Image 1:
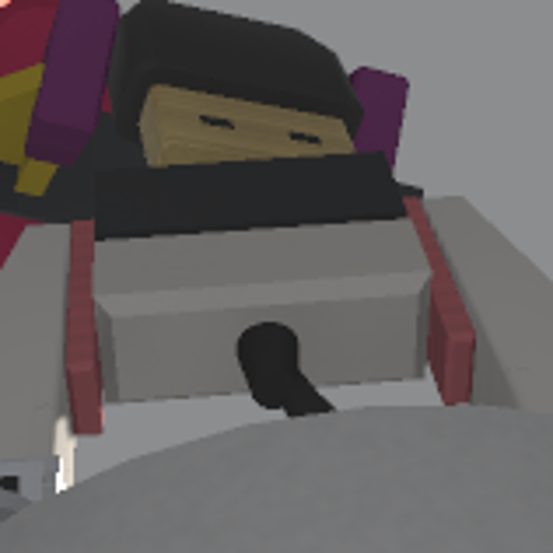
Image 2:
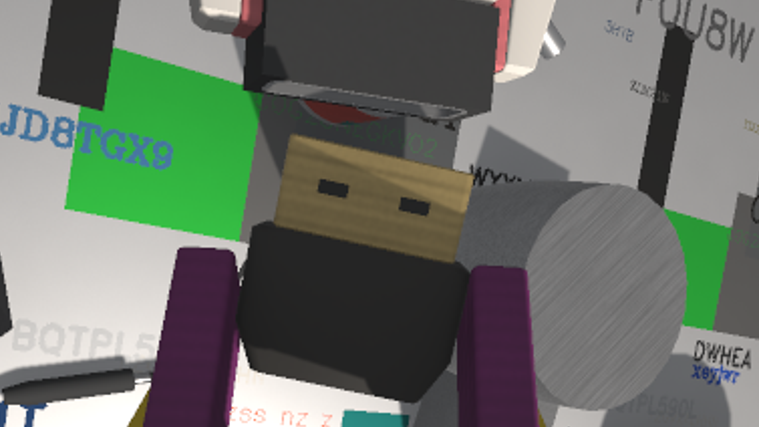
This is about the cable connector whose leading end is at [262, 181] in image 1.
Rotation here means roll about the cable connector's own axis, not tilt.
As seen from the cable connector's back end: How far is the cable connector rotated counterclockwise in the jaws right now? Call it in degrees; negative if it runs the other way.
1

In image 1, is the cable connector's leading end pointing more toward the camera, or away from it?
toward
